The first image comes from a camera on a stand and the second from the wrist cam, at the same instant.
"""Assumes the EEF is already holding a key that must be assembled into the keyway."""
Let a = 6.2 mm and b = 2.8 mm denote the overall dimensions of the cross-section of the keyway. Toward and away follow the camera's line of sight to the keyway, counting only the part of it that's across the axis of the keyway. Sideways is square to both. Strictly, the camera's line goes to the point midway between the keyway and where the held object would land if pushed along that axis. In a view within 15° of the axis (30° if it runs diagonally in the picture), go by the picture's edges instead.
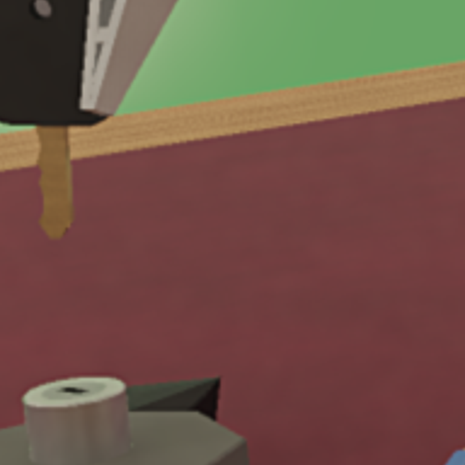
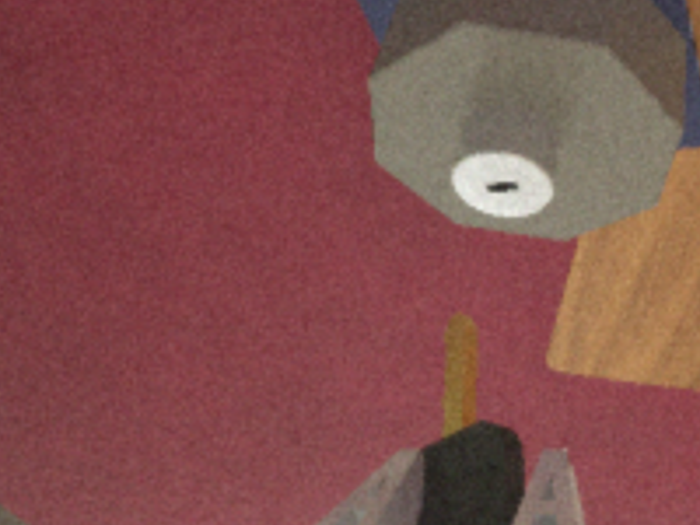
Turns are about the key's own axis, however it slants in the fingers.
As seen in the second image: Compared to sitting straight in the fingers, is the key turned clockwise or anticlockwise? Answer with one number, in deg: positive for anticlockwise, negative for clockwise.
31
